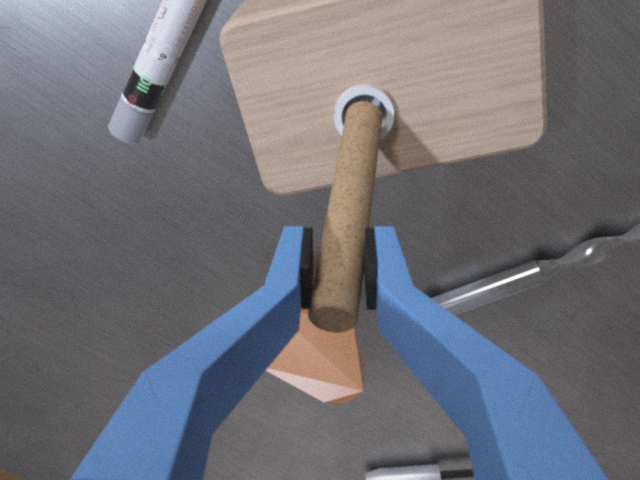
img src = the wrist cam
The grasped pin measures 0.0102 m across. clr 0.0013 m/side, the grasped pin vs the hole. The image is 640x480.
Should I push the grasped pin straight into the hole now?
No. Swing the grasped pin's back end 9° to the right and 16° toward the viewer, pivoting on its tip. Then guide it straight in.

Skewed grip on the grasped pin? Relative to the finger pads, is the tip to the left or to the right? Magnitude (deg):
7° right
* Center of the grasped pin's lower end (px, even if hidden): (364, 115)
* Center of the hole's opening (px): (364, 116)
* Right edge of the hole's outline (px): (386, 114)
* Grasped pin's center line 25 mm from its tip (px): (354, 175)
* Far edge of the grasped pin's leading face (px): (366, 129)
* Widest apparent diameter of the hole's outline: 46 px
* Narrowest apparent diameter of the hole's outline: 43 px
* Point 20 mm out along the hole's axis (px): (366, 144)
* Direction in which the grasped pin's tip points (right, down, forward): [0.14, -0.74, 0.66]
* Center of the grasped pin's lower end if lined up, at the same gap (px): (364, 118)
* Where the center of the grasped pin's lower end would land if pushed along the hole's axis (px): (364, 113)
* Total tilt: 18°
